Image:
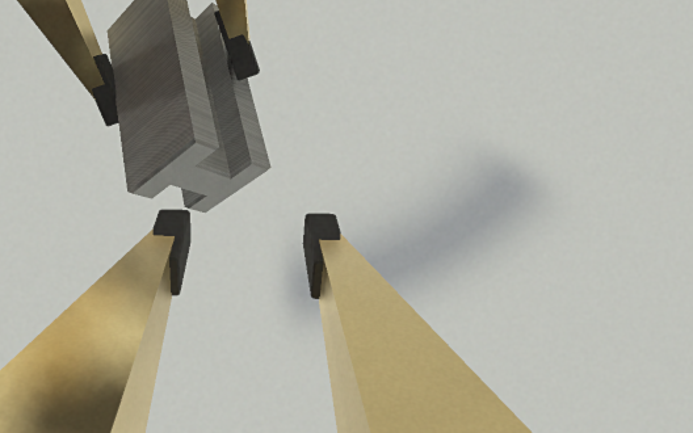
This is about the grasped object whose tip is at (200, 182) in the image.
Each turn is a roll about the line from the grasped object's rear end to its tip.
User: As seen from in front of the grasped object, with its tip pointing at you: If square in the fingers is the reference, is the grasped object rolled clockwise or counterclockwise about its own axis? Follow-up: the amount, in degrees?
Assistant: 29° counterclockwise

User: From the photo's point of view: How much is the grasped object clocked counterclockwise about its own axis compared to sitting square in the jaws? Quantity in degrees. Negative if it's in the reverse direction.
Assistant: +29

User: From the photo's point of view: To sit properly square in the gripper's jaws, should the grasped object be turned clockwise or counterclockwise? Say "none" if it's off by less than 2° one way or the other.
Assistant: Clockwise
